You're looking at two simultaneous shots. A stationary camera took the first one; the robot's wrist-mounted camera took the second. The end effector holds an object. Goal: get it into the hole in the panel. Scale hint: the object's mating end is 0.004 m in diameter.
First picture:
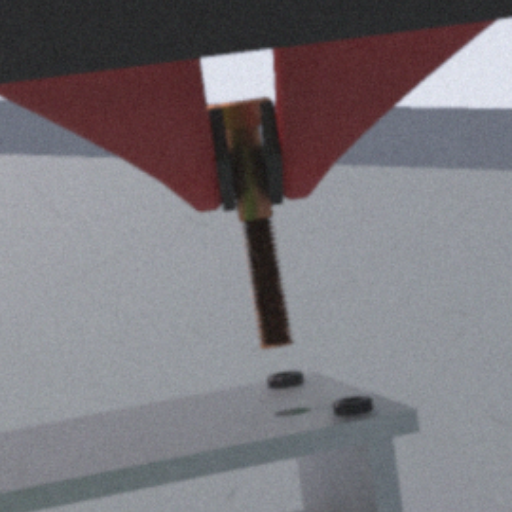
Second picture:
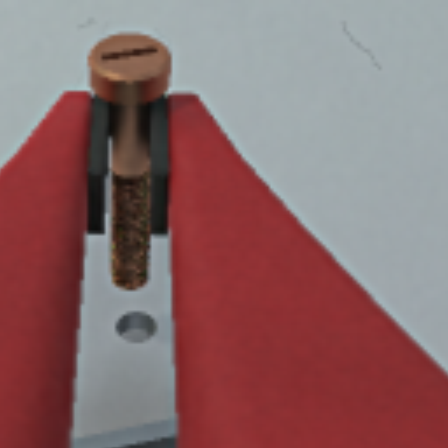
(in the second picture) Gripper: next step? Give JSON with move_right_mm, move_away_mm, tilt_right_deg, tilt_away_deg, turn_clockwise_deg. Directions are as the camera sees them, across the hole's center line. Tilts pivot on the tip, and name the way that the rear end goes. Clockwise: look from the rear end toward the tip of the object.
{"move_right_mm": 0.7, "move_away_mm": 0.8, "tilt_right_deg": 1, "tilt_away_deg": -3, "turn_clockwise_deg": 0}
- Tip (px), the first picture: (276, 345)
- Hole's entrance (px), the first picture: (293, 411)
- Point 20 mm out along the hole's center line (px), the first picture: (267, 237)
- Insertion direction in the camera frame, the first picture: [0.13, 0.96, 0.25]
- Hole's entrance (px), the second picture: (136, 327)
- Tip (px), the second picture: (130, 277)
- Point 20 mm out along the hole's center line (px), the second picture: (139, 181)
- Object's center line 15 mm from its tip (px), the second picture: (129, 159)
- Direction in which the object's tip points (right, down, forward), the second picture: [0.00, 0.86, 0.51]
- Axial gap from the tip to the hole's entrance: 0.79 cm
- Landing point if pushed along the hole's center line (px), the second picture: (129, 332)
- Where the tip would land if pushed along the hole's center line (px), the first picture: (287, 414)
